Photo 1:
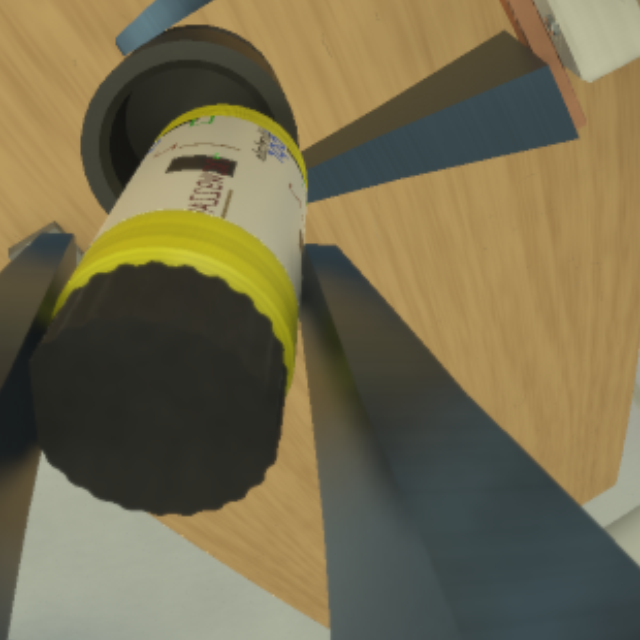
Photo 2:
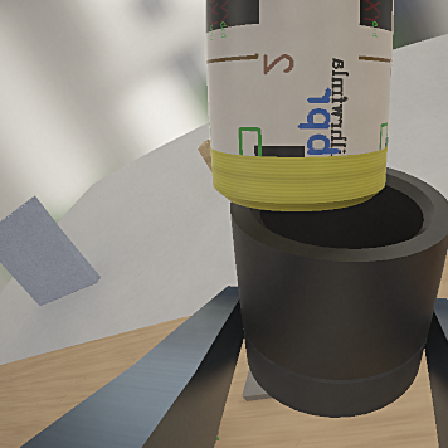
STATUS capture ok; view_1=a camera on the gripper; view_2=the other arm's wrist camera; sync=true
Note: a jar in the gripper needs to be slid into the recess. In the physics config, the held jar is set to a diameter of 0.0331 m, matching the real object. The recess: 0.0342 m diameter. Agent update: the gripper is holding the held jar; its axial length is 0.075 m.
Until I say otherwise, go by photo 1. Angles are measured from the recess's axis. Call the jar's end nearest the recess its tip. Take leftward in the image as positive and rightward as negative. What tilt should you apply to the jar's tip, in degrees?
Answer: 6.4°

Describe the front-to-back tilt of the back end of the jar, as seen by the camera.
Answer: Leaning away from the camera

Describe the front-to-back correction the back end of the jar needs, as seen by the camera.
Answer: Leaning toward the camera

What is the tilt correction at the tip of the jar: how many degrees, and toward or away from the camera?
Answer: 6.6° away from the camera

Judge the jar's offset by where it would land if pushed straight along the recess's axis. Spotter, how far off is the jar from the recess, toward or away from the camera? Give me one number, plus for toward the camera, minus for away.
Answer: -4.3 mm

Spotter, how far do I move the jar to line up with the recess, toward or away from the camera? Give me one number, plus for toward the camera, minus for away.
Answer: +4.3 mm

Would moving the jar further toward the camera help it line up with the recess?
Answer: Yes

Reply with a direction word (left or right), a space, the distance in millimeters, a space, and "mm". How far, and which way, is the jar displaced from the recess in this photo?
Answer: right 8.4 mm

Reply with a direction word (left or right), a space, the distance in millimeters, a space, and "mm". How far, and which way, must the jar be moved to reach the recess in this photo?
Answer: left 8.4 mm

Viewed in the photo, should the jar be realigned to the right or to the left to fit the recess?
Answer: Left
